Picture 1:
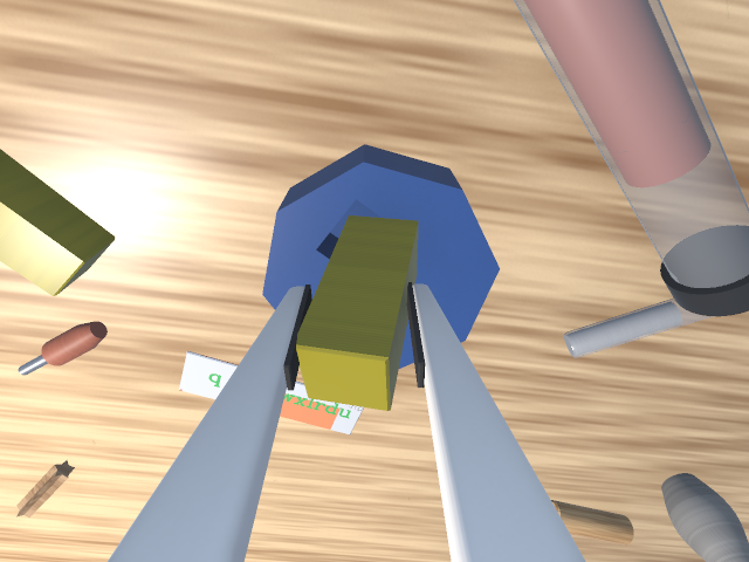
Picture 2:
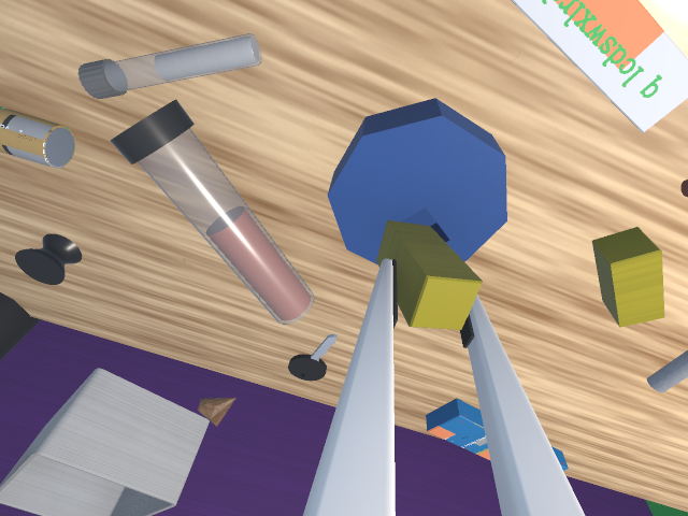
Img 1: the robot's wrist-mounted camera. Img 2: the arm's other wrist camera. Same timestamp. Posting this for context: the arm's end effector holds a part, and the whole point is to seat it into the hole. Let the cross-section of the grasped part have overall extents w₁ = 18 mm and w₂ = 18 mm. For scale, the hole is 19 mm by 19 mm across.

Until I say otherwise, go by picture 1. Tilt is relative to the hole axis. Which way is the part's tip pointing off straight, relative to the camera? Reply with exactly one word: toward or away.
toward
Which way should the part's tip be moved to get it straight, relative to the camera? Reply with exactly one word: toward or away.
away
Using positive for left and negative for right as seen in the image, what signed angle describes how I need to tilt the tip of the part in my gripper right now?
12°
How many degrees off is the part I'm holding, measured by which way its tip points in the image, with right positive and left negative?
12°
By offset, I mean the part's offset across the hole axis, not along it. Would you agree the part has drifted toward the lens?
Yes
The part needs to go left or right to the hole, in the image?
Left
